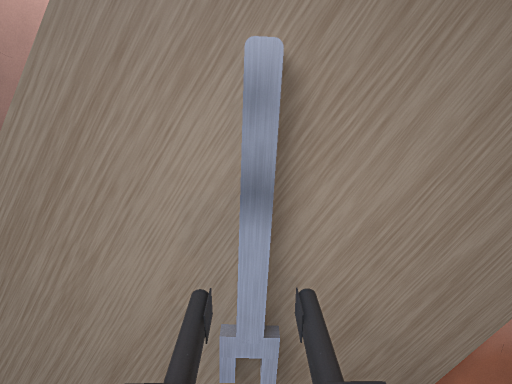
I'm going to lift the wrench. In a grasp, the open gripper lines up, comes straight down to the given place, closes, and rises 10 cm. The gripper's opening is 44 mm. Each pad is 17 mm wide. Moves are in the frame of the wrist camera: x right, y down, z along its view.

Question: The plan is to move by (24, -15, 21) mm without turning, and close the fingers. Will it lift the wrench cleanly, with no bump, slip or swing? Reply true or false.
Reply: false

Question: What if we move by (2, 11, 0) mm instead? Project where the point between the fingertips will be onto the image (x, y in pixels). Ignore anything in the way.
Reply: (257, 321)

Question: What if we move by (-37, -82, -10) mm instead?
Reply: (178, 141)

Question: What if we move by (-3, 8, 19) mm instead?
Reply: (249, 301)
